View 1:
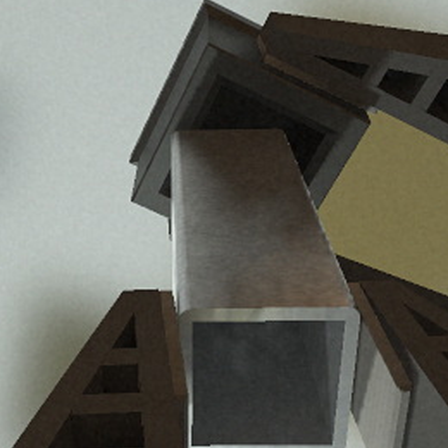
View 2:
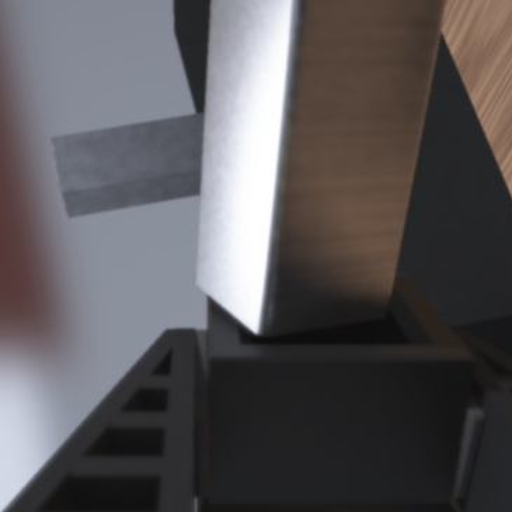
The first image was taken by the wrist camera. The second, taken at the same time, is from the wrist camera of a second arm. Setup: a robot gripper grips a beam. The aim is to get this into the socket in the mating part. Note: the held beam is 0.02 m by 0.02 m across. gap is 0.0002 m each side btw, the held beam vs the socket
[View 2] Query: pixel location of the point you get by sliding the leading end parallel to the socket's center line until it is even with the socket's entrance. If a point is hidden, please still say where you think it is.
[287, 304]

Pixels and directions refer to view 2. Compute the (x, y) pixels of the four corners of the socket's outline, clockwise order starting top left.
[244, 283], [381, 283], [417, 339], [253, 339]

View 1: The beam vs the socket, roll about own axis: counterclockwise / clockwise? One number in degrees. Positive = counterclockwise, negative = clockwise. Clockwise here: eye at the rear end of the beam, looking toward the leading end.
26

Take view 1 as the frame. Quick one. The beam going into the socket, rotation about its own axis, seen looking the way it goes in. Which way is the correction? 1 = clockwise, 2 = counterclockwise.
1

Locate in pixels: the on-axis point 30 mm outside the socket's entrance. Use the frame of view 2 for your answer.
[341, 73]

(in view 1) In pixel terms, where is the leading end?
[226, 184]

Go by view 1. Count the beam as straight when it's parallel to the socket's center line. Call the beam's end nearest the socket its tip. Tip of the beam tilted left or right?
Left

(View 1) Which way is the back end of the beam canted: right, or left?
It's canted right.

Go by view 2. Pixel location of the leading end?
[288, 298]

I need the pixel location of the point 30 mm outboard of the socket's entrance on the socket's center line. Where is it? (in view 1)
[253, 234]

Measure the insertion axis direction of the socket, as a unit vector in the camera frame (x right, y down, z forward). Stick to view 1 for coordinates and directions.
[0.07, -0.54, 0.84]

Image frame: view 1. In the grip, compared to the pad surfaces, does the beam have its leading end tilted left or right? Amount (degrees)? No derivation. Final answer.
3 degrees right

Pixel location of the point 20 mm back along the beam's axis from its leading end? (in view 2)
[305, 150]

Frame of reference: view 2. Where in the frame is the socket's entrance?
[323, 309]

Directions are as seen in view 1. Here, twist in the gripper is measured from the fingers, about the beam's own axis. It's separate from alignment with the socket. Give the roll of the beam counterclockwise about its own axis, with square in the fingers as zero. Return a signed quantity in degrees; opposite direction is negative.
0

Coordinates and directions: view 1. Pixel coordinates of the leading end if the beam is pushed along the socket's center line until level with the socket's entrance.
[226, 182]

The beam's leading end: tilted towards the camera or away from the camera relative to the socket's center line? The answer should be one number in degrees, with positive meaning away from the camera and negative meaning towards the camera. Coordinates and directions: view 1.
2

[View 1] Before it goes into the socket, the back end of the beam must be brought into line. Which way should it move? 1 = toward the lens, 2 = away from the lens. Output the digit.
2

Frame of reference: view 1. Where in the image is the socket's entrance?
[247, 164]

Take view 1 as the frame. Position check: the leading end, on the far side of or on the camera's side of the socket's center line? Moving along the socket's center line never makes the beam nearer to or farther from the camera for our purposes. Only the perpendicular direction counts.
far side

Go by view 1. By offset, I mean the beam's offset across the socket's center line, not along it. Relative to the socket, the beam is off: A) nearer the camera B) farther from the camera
B

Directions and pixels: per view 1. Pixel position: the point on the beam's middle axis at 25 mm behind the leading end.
[237, 238]

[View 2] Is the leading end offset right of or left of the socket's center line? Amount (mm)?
5 mm left

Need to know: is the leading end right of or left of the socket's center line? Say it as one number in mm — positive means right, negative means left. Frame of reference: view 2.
-5

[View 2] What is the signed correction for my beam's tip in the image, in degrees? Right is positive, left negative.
3°

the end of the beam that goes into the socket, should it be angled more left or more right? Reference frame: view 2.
right
